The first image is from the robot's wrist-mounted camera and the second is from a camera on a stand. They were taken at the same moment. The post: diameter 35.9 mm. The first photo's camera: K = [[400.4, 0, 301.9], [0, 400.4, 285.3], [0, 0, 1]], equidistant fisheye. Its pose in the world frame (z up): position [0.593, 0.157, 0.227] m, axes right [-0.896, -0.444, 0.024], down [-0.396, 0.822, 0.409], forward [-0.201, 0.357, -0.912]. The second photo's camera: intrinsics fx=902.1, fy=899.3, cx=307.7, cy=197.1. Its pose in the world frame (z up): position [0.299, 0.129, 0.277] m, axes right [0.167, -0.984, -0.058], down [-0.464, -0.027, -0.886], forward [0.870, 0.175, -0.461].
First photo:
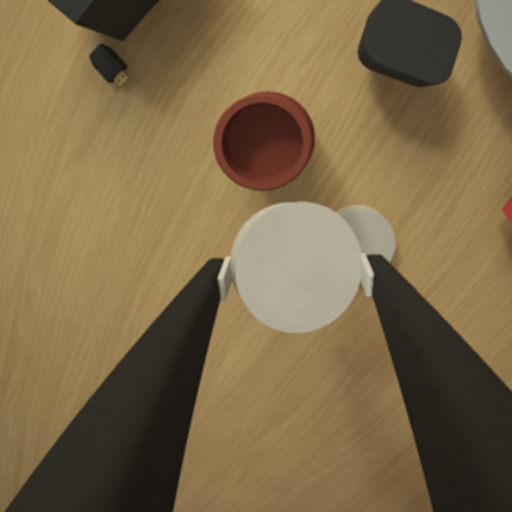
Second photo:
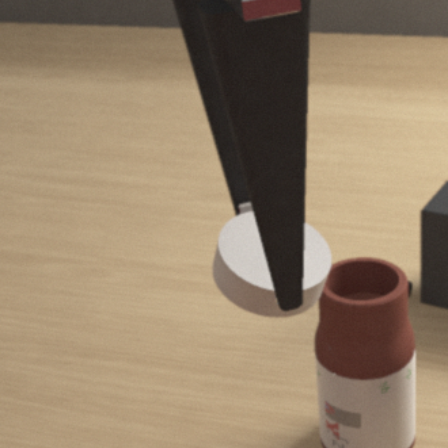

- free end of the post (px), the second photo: (362, 279)
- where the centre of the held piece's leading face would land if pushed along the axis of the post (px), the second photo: (271, 314)
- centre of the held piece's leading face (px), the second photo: (267, 275)
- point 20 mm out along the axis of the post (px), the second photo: (360, 236)
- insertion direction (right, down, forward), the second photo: [0.06, 0.89, 0.46]
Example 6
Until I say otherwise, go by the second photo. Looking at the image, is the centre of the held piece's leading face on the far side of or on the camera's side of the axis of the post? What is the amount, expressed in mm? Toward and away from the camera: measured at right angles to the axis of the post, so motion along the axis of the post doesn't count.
19.9 mm to the camera's side
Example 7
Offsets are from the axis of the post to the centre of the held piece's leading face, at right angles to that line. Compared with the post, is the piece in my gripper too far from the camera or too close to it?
It's too close to the camera.
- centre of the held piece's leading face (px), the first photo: (290, 263)
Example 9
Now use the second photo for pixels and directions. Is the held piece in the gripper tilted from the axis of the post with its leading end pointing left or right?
left
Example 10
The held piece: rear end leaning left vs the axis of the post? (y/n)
no
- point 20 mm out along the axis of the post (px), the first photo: (257, 146)
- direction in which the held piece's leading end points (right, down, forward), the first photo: [-0.30, -0.18, 0.94]
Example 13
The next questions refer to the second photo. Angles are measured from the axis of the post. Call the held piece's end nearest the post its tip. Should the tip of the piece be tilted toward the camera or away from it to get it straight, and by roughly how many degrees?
Toward the camera, 12°
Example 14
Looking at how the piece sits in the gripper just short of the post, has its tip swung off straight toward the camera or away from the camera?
Its tip has swung 12° away from the camera.
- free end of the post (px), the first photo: (261, 142)
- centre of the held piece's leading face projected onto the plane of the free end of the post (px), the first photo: (290, 247)
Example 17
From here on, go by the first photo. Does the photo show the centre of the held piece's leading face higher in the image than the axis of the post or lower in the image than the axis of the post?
lower
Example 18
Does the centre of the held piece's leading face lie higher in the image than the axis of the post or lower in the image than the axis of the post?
lower
